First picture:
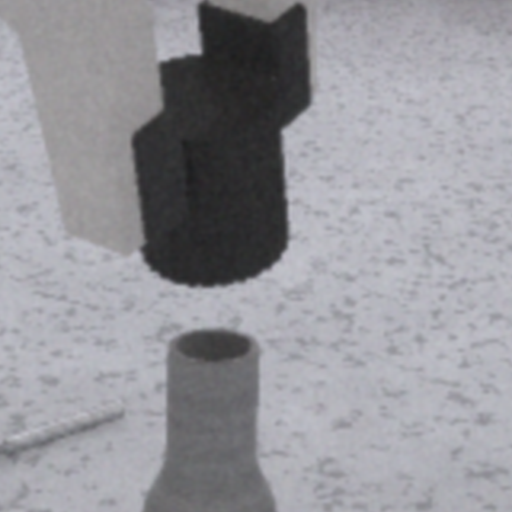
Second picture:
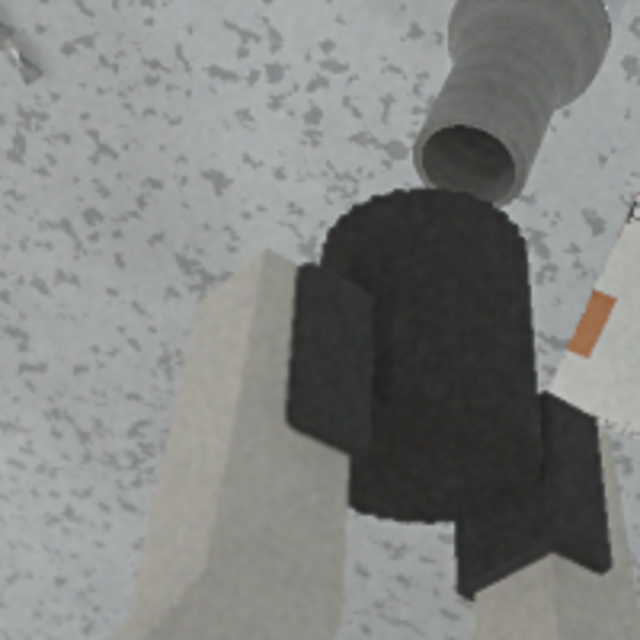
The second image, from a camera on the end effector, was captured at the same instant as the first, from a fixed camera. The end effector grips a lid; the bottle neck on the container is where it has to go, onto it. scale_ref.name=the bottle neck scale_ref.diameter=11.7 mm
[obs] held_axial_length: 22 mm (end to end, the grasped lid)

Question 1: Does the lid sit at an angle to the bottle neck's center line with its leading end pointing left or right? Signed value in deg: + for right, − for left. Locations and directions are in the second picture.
-18.6

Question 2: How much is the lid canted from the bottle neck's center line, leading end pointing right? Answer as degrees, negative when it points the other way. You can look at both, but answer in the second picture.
-18.6

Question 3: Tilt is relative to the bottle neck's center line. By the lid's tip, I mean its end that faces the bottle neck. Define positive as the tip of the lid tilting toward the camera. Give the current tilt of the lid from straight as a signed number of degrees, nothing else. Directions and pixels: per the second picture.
2.4
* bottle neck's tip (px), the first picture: (213, 345)
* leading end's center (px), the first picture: (214, 240)
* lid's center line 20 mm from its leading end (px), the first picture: (200, 107)
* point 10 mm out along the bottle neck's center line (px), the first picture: (215, 271)
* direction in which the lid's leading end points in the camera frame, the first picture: [0.02, 0.83, 0.55]
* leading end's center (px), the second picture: (424, 258)
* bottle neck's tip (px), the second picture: (468, 165)
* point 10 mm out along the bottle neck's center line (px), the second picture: (439, 228)
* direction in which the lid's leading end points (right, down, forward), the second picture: [0.00, -0.73, 0.69]
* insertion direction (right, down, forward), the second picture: [0.29, -0.60, 0.75]
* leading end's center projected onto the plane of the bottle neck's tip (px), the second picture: (466, 166)
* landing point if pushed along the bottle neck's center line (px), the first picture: (212, 344)

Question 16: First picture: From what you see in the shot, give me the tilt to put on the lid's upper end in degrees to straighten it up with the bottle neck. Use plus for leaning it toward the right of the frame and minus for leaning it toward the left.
5.8°

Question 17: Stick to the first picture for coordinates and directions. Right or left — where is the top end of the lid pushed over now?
It is pushed over to the left.
